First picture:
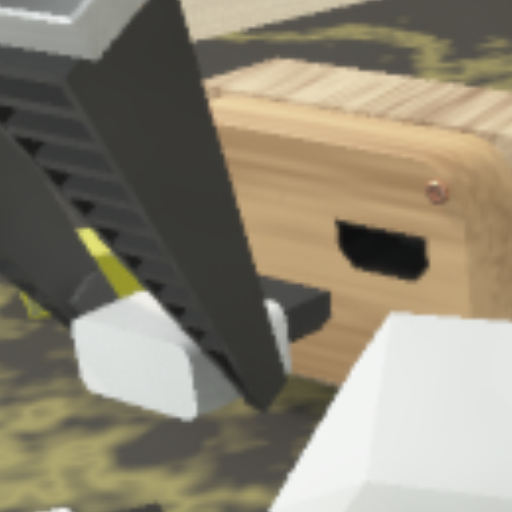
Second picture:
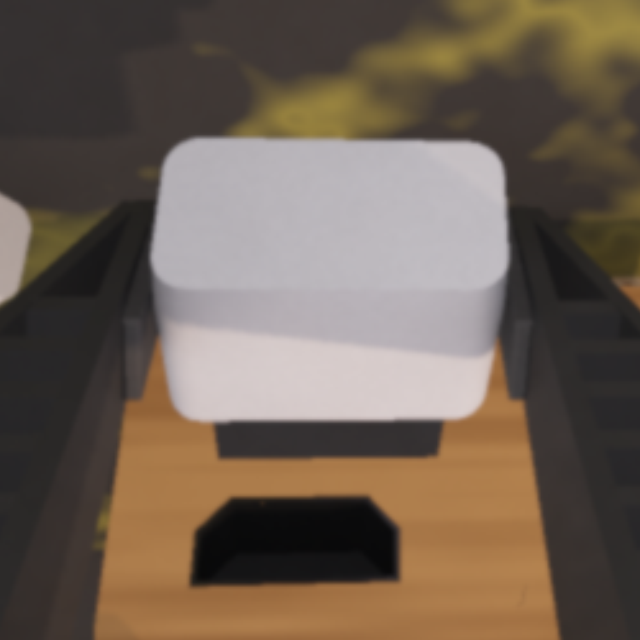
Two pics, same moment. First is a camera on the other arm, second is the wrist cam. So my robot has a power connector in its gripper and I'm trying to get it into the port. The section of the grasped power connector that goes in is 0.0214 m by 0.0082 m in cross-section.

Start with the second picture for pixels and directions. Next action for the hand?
Tilt the power connector's tail end 2 degrees away from the camera, pivoting on its tip. Shift the power connector 3.1 mm left and 2.2 mm towards the camera. Then guide it straight in.
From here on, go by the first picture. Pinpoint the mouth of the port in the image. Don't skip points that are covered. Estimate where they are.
[382, 252]
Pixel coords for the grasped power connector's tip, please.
[288, 301]
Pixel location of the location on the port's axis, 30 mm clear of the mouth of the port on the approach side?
[282, 301]
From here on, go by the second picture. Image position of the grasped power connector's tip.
[330, 419]
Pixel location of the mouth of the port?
[297, 539]
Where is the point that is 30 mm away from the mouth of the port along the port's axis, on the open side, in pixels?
[298, 419]
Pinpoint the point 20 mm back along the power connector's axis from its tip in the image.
[332, 326]
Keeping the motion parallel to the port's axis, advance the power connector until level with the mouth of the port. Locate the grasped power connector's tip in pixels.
[326, 518]
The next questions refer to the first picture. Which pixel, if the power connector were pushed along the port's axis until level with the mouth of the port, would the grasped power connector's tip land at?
[371, 260]
